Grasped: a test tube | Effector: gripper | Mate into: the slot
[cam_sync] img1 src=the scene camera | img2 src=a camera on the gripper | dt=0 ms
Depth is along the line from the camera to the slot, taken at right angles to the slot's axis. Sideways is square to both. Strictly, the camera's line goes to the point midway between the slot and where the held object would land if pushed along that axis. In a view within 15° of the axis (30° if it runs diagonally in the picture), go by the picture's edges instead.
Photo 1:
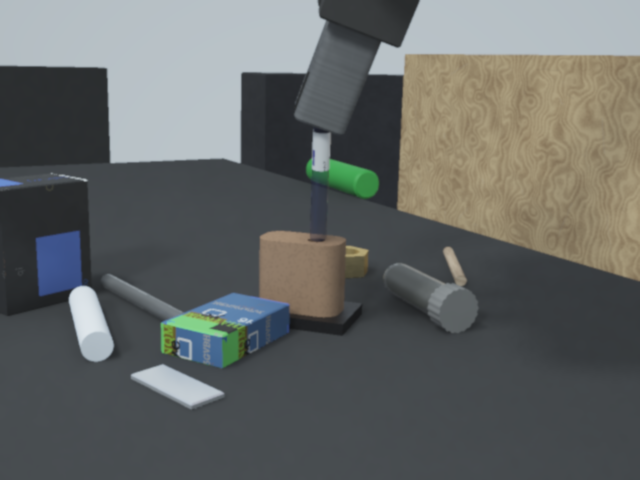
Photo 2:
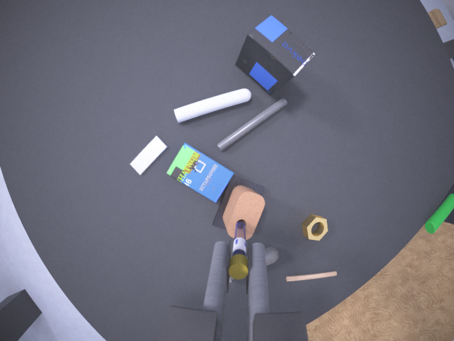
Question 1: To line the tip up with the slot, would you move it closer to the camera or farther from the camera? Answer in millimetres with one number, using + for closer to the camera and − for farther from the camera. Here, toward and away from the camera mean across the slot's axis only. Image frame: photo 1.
-1
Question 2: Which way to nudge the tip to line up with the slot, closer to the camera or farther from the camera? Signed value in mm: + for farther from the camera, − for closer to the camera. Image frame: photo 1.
1
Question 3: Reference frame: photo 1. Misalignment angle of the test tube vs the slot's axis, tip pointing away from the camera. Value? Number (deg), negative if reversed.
11
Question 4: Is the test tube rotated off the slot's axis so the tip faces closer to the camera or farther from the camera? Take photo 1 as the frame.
farther
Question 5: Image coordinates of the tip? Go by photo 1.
[318, 238]
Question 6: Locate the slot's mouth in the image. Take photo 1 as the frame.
[316, 240]
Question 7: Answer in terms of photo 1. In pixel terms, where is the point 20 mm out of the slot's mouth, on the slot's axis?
[317, 199]
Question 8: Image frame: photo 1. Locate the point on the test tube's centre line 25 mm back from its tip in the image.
[319, 190]
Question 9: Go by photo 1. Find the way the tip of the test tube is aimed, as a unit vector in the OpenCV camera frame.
[-0.03, 0.91, 0.41]
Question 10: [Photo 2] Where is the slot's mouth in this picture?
[241, 224]
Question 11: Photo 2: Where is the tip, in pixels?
[240, 225]
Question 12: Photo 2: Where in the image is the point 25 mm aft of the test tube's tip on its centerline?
[240, 236]
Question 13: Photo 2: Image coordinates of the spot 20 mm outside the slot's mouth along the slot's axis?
[246, 232]
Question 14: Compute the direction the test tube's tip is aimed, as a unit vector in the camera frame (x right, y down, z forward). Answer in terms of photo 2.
[0.08, -0.07, 0.99]
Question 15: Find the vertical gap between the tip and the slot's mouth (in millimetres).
1
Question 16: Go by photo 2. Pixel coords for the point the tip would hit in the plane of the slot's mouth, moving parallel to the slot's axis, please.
[240, 225]
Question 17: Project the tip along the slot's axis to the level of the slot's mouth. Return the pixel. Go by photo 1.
[317, 240]
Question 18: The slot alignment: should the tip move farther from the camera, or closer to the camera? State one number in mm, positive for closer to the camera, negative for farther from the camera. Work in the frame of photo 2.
0
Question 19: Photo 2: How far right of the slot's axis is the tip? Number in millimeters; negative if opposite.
-1
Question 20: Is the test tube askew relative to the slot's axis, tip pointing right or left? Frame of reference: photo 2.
right
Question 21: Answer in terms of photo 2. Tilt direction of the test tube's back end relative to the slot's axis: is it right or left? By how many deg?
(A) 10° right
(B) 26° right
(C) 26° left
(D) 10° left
D
